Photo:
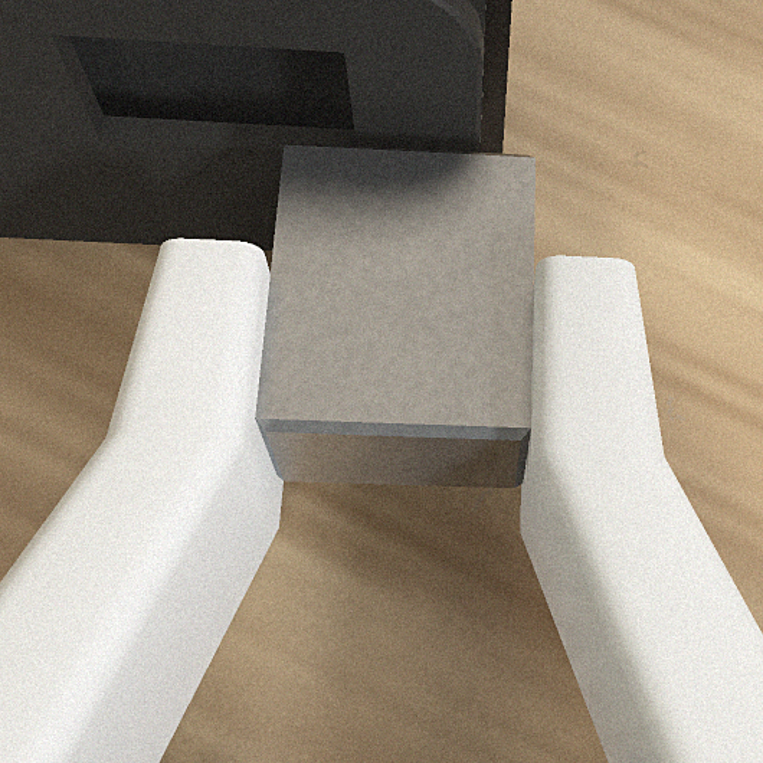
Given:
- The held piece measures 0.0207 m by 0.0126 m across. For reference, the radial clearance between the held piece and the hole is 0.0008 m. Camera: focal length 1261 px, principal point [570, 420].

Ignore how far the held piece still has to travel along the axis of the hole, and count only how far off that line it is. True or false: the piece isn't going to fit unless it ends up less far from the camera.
True
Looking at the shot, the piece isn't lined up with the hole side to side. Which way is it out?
Right
